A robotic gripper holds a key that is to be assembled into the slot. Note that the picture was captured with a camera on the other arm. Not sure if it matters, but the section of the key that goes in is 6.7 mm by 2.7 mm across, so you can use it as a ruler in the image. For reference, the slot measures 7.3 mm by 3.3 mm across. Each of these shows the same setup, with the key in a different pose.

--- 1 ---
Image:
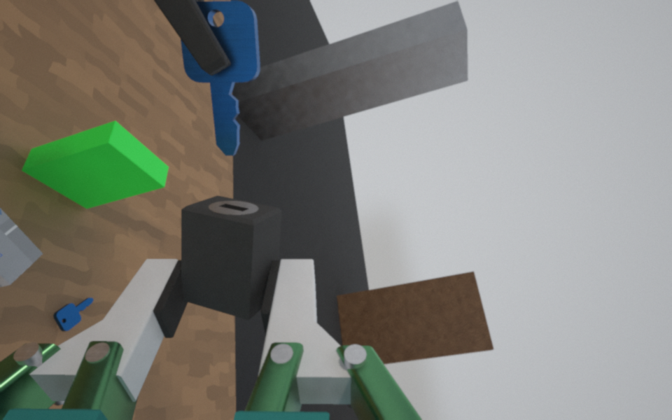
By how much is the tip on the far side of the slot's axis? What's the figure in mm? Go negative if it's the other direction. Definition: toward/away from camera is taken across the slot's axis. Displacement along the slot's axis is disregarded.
10.8

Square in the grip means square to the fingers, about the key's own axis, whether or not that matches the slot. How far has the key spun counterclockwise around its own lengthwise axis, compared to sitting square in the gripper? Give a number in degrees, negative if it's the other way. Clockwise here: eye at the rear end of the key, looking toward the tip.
-5

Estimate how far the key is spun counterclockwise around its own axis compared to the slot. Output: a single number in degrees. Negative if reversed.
17
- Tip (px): (230, 155)
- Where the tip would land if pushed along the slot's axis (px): (229, 196)
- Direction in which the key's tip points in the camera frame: [0.01, 0.96, 0.29]

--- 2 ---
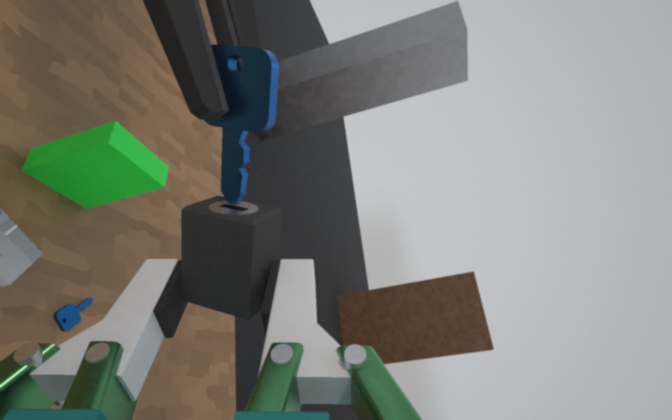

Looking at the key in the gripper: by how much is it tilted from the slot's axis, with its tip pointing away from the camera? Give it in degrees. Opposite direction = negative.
0

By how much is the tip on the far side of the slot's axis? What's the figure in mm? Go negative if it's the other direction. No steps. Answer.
0.0

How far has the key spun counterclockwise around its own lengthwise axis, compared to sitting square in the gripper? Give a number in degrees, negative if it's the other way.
20

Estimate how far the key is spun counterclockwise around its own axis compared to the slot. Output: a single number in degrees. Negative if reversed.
0
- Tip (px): (234, 203)
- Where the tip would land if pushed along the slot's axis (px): (234, 207)
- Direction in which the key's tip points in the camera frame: [-0.11, 0.96, 0.28]

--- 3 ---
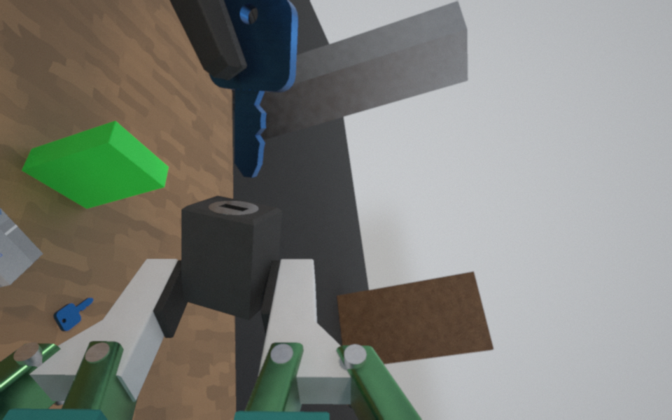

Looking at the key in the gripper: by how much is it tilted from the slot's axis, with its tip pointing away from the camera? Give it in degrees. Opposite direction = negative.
-3

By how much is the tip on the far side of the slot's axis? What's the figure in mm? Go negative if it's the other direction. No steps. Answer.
-10.3

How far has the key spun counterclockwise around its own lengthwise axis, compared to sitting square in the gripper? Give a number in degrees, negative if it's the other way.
17

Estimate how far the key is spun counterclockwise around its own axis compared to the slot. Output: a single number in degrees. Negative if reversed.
5
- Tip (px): (250, 176)
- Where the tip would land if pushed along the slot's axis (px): (248, 220)
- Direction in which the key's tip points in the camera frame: [-0.07, 0.97, 0.24]
